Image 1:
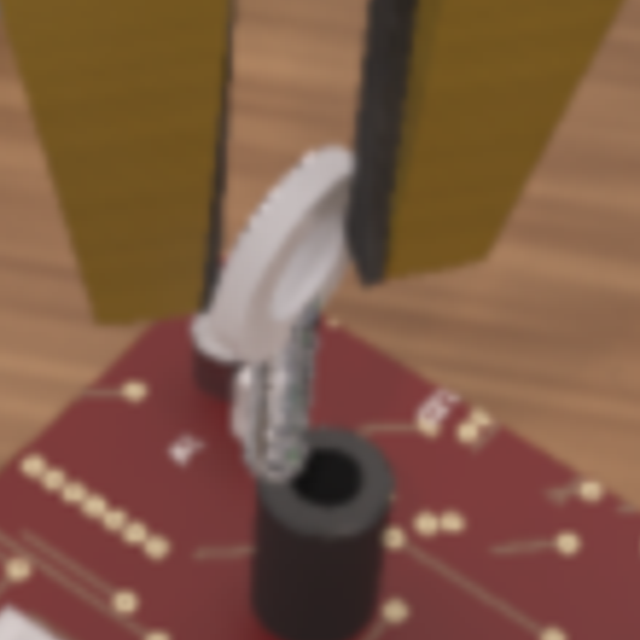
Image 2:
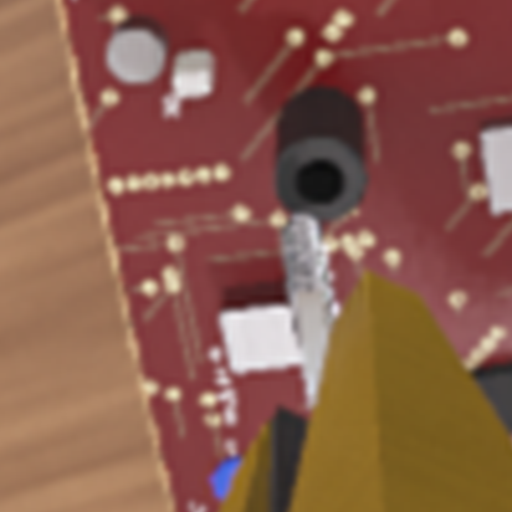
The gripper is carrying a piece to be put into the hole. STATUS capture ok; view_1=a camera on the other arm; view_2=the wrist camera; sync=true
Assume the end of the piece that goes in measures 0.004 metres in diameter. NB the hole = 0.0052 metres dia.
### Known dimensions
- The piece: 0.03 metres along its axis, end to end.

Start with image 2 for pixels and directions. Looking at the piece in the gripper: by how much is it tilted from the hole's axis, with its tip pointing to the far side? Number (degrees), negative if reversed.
-4.6
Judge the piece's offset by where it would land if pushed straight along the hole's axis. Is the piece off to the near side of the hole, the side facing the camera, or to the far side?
far
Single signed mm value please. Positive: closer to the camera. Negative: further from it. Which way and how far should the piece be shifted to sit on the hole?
3.5
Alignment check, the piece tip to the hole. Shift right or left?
right
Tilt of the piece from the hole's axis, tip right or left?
left
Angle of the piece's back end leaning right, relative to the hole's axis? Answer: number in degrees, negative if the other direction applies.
4.8
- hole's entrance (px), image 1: (326, 477)
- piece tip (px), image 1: (273, 456)
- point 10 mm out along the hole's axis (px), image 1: (336, 385)
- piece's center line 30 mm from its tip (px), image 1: (299, 189)
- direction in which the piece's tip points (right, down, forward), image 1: [-0.07, 0.47, 0.88]
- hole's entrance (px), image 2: (320, 182)
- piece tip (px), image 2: (301, 230)
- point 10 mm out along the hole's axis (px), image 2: (320, 227)
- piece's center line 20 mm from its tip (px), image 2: (317, 346)
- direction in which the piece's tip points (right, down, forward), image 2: [-0.08, -0.30, 0.95]
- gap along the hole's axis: 3.6 mm
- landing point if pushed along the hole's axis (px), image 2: (301, 213)
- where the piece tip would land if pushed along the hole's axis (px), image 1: (271, 488)
